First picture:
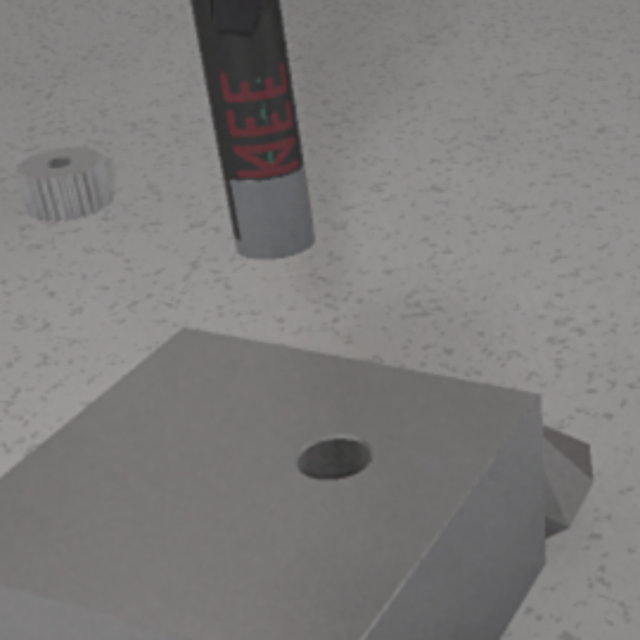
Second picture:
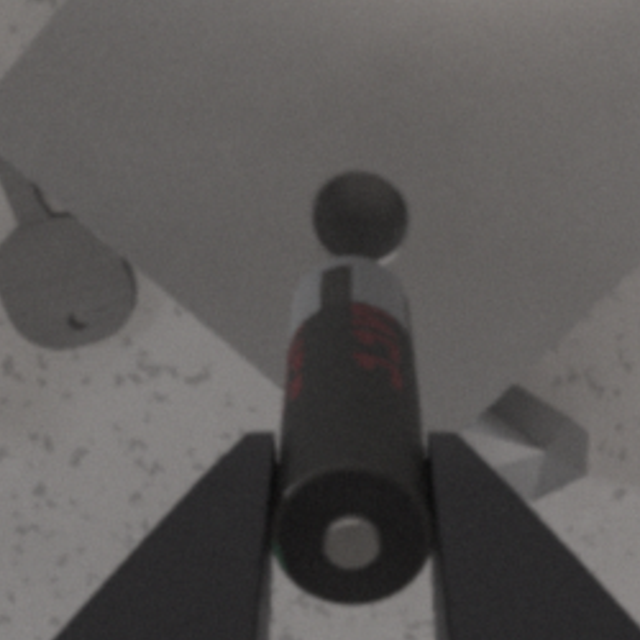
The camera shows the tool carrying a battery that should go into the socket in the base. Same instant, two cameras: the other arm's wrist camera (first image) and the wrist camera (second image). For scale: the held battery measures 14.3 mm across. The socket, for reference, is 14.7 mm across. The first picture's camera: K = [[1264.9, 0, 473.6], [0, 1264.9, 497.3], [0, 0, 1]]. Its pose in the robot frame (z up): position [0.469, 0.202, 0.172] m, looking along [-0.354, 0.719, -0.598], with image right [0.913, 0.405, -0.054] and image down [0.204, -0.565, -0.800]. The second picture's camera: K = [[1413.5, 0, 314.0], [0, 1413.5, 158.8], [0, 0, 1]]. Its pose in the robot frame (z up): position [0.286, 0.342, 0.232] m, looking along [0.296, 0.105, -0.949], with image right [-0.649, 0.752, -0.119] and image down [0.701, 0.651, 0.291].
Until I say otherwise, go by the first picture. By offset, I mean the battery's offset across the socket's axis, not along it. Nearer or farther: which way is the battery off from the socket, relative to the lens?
Farther
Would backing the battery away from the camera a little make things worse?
Yes
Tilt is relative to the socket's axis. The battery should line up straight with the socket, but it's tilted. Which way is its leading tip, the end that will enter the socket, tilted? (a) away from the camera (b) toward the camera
b
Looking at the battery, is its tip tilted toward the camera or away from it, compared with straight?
toward
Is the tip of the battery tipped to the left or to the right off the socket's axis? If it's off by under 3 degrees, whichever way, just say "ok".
ok
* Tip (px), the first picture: x=276, y=246
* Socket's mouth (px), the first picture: x=334, y=456
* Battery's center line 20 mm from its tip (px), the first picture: x=257, y=134
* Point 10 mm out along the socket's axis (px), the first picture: x=327, y=414
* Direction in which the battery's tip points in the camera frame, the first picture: [0.08, 0.85, 0.52]
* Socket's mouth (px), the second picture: x=359, y=220
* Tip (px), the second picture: x=350, y=310
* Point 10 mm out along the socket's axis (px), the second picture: x=353, y=242
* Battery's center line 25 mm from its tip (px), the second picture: x=351, y=405
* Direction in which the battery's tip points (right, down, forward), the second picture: [0.02, -0.30, 0.95]
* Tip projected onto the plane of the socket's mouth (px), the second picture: x=379, y=193
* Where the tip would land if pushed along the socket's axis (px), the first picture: x=309, y=453
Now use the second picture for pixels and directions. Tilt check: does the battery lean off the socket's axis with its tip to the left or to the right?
Left
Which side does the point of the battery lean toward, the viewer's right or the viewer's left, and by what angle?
The viewer's left, 5.4°
